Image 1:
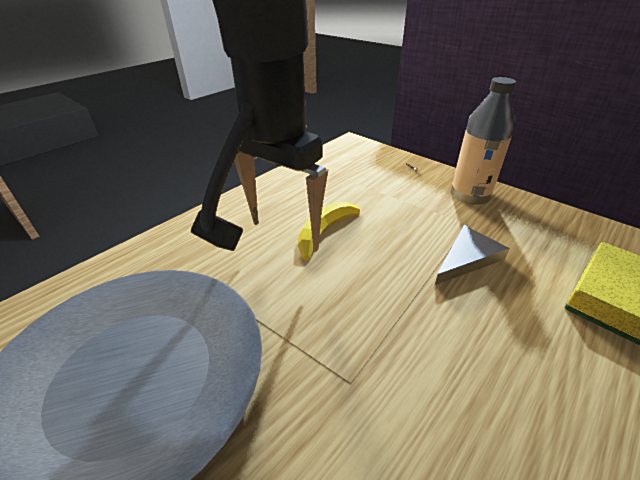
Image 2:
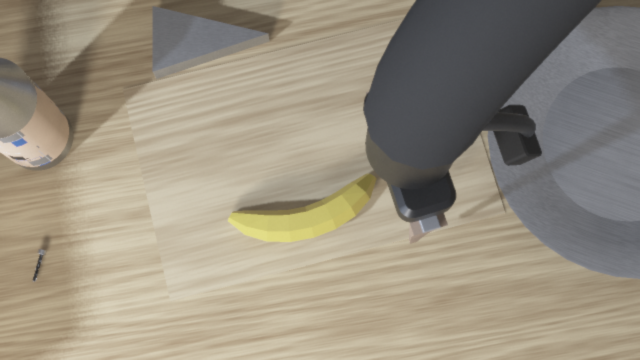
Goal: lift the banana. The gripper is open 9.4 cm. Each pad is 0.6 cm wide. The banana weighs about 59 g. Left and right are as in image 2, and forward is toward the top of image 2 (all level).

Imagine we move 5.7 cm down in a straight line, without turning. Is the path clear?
No.
